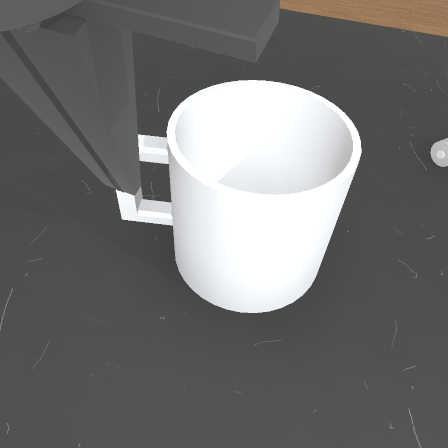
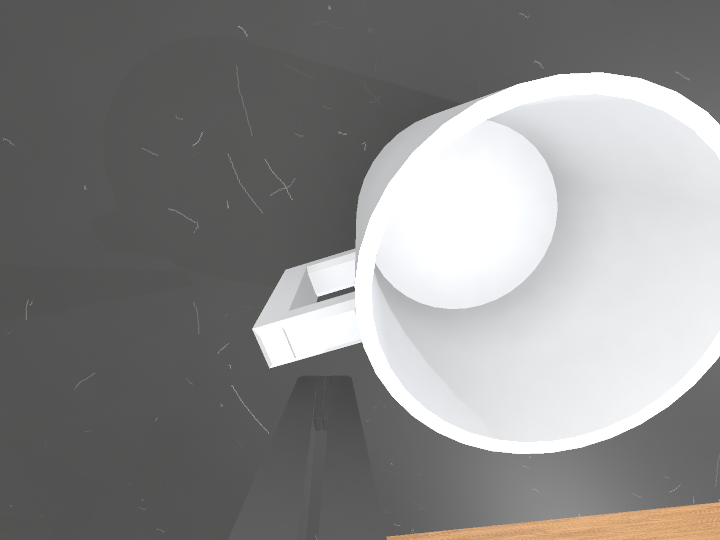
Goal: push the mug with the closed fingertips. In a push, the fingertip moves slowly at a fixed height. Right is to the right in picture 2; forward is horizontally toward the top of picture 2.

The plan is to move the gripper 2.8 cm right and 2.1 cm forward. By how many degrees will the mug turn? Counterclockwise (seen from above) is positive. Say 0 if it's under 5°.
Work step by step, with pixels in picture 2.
The push goes from (325, 380) to (424, 314).
In picture 2, it goes mostly right.
The center of mass is at (466, 244). Projected to the push's height, it's at (490, 267).
The push's line passes through the center of mass.
Pushing right, through the center of mass, slides it with almost no turn.
Answer: 0

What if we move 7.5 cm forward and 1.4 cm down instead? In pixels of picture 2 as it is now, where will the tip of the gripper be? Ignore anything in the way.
(322, 107)

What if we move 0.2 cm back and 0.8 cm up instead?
(323, 402)

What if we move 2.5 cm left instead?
(240, 381)

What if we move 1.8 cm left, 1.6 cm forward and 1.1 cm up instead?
(250, 350)

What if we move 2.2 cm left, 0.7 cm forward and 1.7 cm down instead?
(260, 334)

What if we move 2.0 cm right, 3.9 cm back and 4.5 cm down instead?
(382, 398)

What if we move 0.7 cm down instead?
(327, 367)
